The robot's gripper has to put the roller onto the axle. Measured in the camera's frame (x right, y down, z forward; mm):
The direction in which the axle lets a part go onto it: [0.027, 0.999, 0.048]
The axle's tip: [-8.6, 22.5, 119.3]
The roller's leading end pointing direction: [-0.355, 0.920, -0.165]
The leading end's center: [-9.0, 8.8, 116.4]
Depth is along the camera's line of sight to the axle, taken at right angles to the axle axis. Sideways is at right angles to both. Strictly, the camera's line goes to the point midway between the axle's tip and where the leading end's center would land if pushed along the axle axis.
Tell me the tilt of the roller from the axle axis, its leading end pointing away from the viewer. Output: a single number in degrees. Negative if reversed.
-11
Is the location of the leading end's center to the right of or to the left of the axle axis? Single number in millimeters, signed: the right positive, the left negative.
0
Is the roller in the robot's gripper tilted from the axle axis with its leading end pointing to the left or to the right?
Left
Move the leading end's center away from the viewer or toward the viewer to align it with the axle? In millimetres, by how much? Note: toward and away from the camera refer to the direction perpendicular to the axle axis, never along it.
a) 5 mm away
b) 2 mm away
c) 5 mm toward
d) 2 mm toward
b
